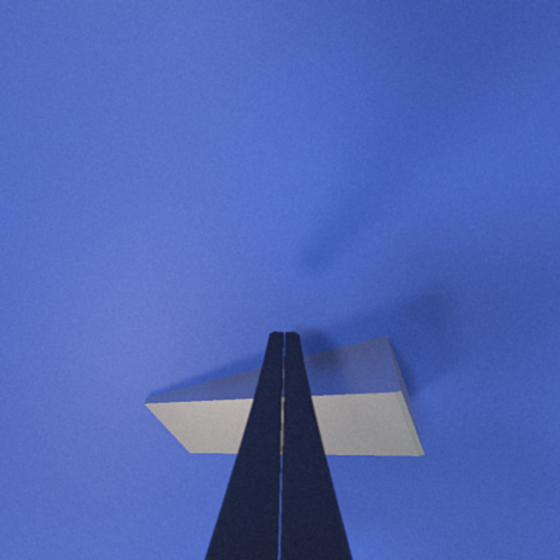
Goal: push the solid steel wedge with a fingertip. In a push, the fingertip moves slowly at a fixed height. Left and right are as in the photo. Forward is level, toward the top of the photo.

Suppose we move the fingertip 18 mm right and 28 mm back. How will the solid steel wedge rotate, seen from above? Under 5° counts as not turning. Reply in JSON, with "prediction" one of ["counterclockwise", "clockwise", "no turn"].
{"prediction": "clockwise"}
